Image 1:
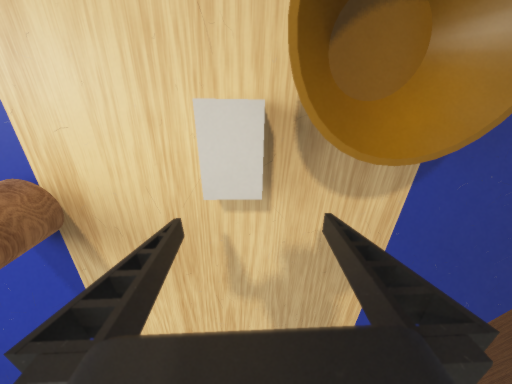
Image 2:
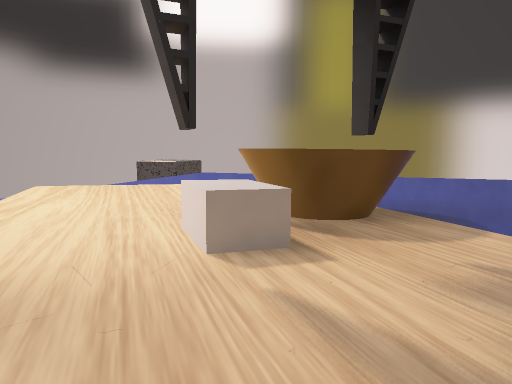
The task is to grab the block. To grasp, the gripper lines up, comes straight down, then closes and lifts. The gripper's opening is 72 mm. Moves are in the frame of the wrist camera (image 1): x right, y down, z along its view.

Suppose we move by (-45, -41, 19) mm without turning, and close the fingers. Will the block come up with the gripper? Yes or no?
No
